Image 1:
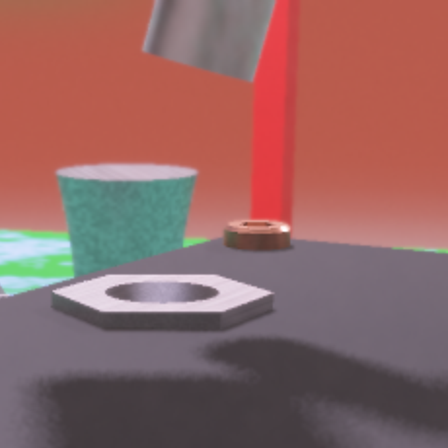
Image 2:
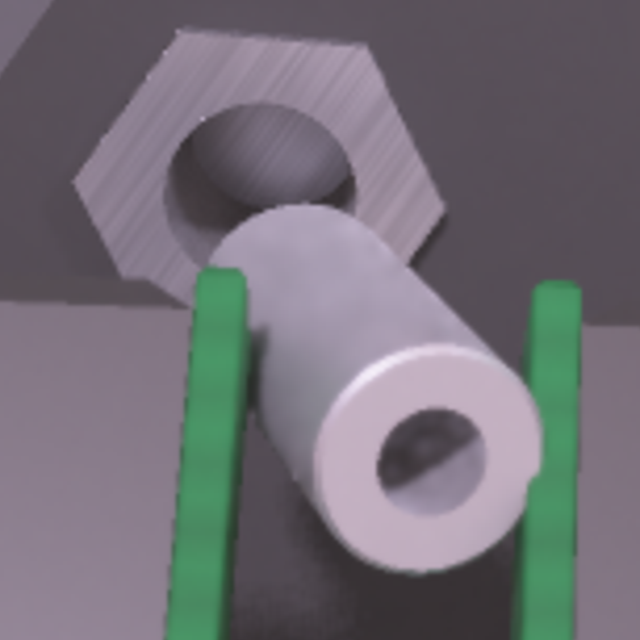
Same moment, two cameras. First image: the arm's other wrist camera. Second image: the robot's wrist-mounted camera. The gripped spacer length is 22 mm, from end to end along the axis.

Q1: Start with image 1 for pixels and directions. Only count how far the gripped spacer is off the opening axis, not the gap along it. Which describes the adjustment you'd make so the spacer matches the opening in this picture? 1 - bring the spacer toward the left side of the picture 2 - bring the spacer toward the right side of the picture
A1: 1
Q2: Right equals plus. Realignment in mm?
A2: -2.6 mm
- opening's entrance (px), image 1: [162, 291]
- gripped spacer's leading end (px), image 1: [197, 66]
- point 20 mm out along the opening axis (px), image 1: [164, 34]
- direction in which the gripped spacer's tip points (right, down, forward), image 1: [-0.26, 0.92, 0.30]
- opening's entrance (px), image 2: [260, 196]
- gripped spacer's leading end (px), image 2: [297, 302]
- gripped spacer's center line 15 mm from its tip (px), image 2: [382, 403]
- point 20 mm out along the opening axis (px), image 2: [234, 303]
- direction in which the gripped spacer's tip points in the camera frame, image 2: [-0.38, -0.17, 0.91]
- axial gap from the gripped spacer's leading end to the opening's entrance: 17.7 mm
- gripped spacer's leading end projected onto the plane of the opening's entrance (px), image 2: [313, 208]
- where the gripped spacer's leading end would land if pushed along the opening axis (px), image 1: [194, 293]
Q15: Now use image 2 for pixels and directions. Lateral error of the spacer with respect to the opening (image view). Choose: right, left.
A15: Right
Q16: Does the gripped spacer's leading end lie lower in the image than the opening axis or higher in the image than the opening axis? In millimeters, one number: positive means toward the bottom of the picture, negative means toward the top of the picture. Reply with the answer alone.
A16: 0.7
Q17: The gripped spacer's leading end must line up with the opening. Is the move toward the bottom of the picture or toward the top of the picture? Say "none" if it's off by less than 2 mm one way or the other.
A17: none
